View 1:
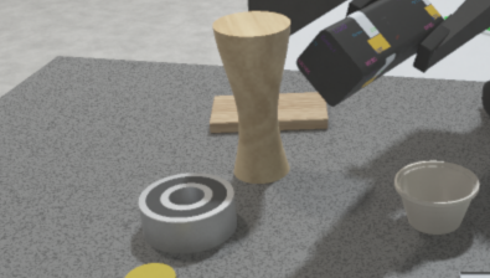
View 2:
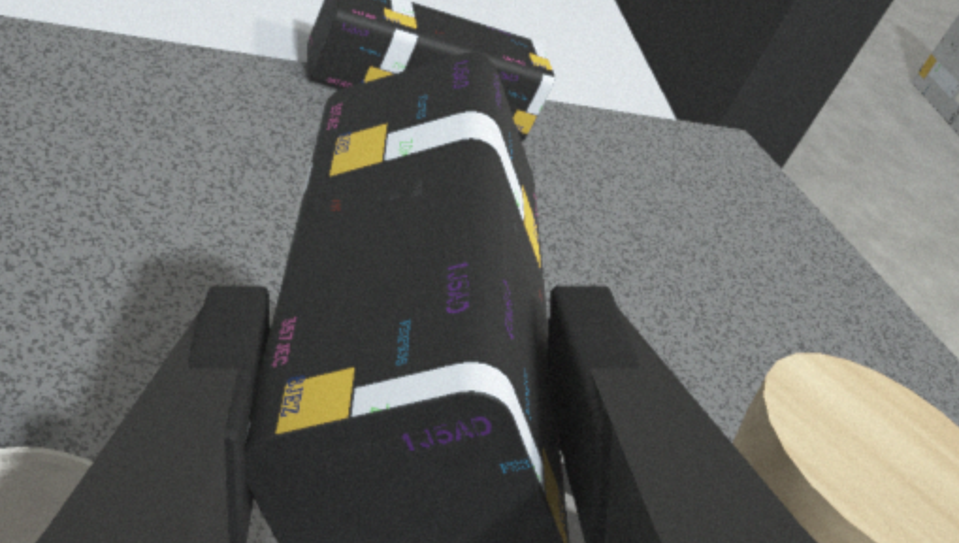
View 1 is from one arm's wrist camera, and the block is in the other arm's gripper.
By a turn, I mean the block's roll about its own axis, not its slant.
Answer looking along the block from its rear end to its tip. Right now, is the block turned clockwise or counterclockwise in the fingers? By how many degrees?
counterclockwise, 20 degrees
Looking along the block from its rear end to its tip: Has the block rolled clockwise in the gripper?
no
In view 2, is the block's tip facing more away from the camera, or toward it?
away
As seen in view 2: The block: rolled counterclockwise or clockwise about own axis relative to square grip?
counterclockwise
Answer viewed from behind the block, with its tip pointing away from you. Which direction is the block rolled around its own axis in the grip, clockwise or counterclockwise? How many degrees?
counterclockwise, 20 degrees
